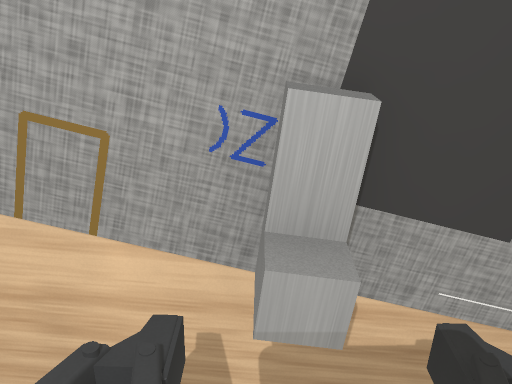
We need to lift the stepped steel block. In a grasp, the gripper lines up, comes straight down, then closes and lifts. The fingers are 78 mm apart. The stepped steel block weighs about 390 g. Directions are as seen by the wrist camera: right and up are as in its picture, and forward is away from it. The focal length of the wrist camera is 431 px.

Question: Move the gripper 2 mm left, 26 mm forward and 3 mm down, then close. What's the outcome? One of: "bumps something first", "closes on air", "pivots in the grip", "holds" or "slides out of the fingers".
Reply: slides out of the fingers
